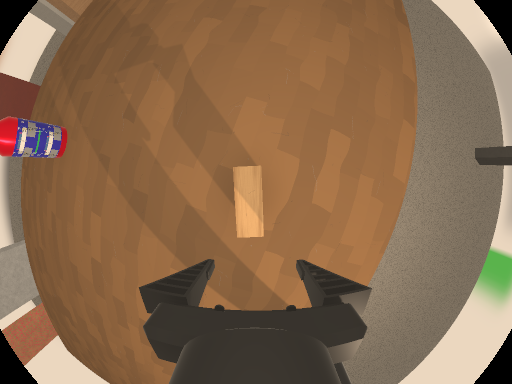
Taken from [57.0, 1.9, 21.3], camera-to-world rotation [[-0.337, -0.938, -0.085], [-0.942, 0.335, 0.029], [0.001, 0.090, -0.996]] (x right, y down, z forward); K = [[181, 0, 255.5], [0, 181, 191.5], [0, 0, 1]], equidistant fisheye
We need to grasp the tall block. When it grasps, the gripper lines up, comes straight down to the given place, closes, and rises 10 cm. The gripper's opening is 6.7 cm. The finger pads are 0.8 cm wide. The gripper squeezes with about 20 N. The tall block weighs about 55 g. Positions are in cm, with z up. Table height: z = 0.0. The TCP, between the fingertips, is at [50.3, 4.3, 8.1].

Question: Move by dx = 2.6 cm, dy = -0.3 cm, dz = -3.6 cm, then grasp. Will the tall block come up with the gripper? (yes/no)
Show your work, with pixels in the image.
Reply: Open fingertips: [214, 223] and [283, 223]
Their height above the table: 4.4 cm
Way in: clear.
The fingers overlap it by 2.9 cm from their tips.
Width at the pads: 2.1 cm
Once gripped, the pads press on it head-on.
Weight: about 55 g
Center of mass: [250, 197], 2.6 cm horizontally from the middle of where it's gripped
The pads can hold that.
Answer: yes

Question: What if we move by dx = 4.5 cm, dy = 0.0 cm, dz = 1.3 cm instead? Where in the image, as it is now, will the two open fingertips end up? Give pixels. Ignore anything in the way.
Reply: [186, 217] and [282, 218]

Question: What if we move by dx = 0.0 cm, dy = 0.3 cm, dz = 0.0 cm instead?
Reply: [211, 264] and [292, 265]
